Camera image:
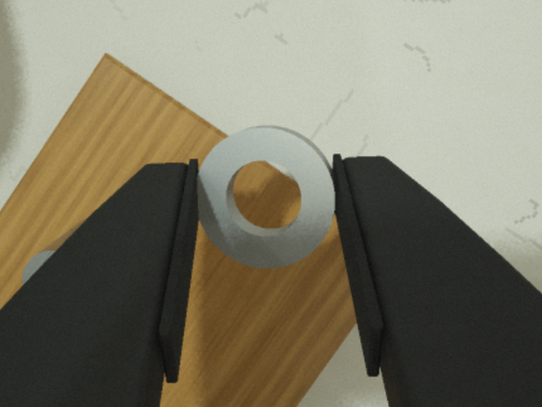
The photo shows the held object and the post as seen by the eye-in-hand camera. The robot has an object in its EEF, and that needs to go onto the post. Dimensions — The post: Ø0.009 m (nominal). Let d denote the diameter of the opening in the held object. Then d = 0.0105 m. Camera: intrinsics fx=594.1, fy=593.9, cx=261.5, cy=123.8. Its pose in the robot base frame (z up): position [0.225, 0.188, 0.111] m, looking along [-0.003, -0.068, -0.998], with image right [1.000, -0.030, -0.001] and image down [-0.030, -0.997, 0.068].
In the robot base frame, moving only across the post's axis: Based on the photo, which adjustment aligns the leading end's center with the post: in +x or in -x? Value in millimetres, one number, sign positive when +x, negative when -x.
-32.6
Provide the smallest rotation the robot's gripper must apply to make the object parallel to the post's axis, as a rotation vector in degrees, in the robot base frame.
[-1, 11, 0]
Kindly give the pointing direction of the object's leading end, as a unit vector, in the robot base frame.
[0.20, 0.01, -0.98]
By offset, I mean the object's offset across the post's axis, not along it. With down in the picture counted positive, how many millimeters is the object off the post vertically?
-13.7 mm
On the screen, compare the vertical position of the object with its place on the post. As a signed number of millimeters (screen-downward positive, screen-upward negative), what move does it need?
+13.7 mm
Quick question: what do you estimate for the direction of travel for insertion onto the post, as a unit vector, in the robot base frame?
[0.00, 0.00, -1.00]
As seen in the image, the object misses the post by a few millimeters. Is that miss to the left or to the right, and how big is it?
To the right, 32.2 mm
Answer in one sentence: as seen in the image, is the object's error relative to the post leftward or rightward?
Its error is rightward.
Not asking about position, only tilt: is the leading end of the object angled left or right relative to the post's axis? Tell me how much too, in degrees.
11 degrees right
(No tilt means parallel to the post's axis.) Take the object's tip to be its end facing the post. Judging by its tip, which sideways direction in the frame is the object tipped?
Right
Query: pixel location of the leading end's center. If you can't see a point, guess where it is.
[268, 192]
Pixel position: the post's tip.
[52, 280]
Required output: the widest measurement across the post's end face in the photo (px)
61
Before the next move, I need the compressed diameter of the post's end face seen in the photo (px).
58
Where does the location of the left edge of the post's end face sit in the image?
[22, 280]
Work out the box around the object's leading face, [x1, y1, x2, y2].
[203, 125, 337, 259]
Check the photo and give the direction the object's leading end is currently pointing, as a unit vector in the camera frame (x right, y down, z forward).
[0.20, -0.08, 0.98]
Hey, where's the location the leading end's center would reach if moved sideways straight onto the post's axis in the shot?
[45, 286]
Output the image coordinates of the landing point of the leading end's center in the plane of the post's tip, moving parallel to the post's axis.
[268, 189]
